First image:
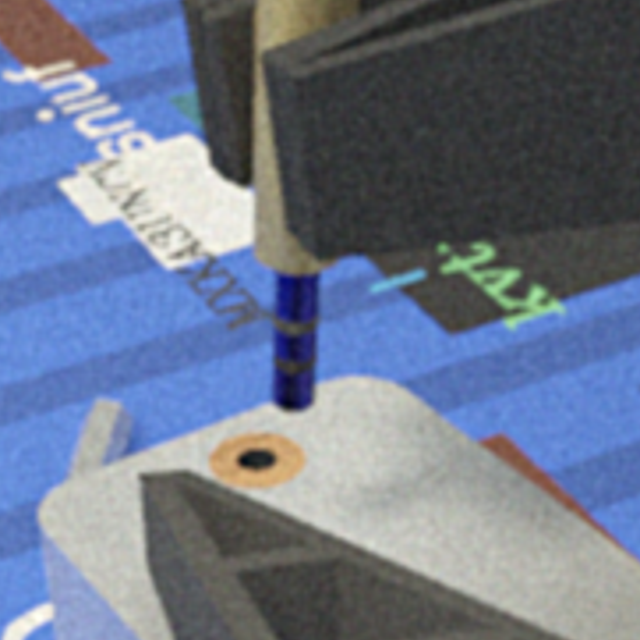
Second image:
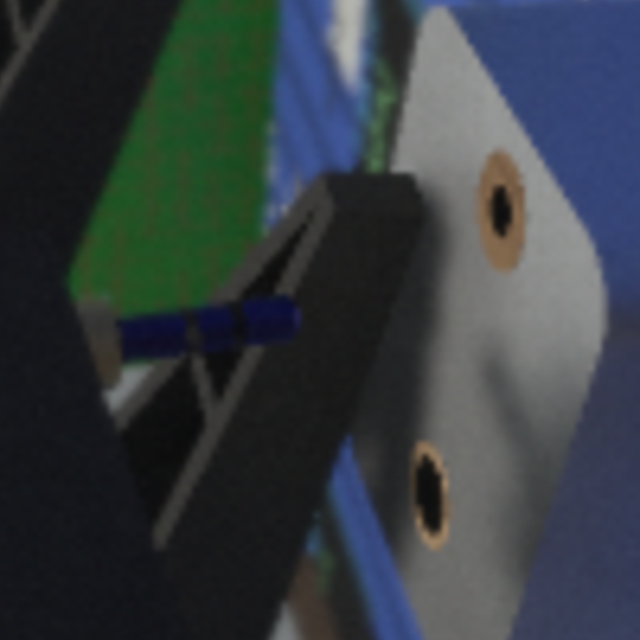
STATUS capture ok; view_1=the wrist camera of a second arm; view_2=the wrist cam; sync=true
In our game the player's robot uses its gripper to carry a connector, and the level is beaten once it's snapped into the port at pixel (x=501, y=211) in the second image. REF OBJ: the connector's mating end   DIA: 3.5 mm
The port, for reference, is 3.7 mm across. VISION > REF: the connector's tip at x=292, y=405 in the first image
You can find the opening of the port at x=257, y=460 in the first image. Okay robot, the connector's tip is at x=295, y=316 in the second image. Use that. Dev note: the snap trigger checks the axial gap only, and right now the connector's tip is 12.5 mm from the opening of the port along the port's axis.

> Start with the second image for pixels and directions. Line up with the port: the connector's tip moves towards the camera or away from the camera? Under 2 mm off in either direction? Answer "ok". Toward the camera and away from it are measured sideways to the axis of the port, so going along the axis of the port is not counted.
Towards
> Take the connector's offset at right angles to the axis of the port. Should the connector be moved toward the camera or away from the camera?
toward the camera
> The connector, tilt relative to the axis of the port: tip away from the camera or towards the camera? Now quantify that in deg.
1° away
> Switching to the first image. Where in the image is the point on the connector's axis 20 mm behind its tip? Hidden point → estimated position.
x=301, y=179
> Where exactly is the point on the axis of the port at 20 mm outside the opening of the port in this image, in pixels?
x=245, y=260
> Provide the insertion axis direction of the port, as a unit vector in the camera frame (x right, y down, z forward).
[0.12, 0.85, 0.52]
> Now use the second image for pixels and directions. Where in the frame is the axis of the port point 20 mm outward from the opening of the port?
x=218, y=230
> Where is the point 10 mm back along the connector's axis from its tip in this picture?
x=163, y=334
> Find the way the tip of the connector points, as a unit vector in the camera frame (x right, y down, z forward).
[0.99, -0.14, 0.08]
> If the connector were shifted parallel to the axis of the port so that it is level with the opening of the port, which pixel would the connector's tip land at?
x=460, y=304
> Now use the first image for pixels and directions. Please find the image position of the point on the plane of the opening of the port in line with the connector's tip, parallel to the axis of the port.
x=298, y=531
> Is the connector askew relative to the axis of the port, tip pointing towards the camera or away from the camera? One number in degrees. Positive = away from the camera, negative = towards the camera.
1
